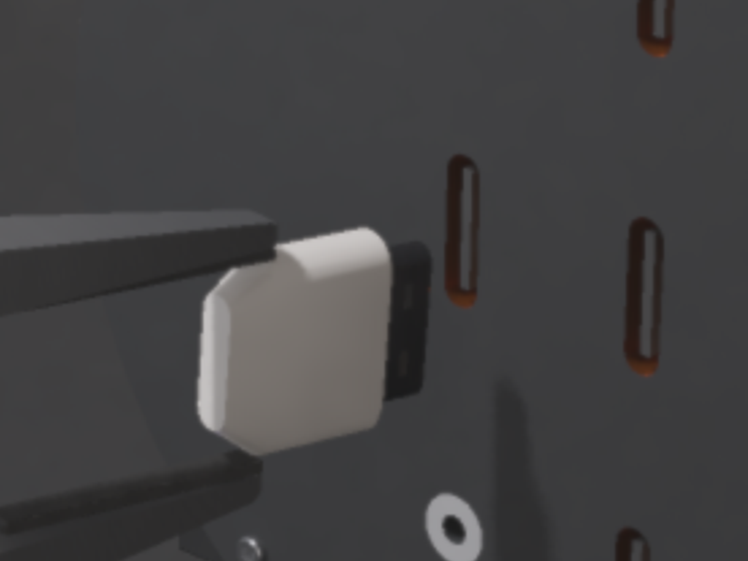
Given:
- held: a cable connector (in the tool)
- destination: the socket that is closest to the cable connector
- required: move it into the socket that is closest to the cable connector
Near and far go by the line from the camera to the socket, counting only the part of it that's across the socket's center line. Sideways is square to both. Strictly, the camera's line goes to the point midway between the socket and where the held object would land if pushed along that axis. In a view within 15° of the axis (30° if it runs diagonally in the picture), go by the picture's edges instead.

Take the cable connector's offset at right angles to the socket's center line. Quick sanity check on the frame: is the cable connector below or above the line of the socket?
Below

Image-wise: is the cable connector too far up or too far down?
Too far down

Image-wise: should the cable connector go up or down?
Up

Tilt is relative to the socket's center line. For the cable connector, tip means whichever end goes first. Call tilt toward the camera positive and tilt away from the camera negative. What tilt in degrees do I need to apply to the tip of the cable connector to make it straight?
-8°

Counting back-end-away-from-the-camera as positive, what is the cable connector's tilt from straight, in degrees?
8 degrees

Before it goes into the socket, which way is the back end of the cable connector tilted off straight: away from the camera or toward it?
The back end is tilted 8° away from the camera.

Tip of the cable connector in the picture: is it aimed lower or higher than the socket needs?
lower
